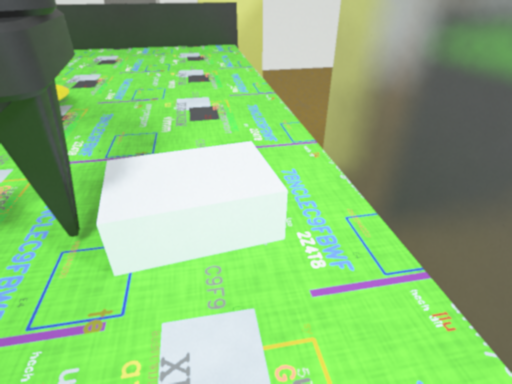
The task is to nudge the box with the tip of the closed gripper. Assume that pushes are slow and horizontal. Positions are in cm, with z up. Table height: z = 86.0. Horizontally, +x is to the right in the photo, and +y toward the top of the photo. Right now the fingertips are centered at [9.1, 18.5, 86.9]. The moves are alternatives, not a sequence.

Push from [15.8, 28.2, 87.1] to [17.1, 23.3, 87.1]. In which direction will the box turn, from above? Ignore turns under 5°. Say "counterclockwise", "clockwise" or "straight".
straight

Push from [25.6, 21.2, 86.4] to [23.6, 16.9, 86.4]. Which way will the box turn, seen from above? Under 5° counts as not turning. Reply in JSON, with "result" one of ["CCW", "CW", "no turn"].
{"result": "CW"}

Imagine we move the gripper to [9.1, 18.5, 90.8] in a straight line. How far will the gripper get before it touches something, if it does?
All the way

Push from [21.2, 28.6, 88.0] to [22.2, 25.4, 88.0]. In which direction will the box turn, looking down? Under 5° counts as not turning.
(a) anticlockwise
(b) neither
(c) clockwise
c

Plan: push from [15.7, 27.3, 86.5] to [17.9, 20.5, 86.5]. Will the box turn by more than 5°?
No

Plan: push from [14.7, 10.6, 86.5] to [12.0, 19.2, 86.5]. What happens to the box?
It slides, and turns clockwise by about 30° (seen from above).

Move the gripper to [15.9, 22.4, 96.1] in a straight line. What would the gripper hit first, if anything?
The box

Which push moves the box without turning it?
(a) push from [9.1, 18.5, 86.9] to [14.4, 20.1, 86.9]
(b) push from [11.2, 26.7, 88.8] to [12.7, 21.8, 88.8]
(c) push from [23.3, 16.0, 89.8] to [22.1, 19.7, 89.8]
(a)

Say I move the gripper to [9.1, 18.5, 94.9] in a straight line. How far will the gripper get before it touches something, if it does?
All the way

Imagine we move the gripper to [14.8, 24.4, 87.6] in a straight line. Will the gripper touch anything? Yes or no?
Yes

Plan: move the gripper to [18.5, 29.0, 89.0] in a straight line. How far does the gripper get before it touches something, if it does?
About 2.5 cm
